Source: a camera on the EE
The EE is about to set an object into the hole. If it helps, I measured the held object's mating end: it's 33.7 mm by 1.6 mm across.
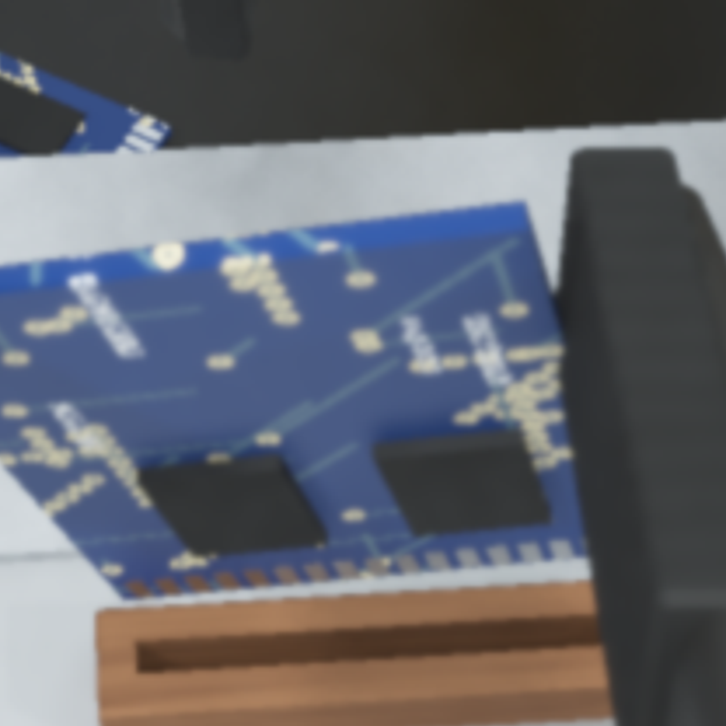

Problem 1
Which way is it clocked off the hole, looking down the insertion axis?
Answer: Clockwise

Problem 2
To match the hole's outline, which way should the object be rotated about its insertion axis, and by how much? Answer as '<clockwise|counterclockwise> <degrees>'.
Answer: counterclockwise 4

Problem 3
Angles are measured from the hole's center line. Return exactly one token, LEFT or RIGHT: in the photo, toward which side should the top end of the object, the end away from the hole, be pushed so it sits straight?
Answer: RIGHT

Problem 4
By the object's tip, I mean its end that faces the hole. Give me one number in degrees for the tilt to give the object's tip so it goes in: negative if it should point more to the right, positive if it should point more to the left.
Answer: +12°

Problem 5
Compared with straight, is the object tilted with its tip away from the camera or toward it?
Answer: It's tilted with its tip away from the camera.

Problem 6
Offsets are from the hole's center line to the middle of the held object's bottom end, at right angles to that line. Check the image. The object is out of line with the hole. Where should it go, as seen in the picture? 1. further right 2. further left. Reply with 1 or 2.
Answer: 1
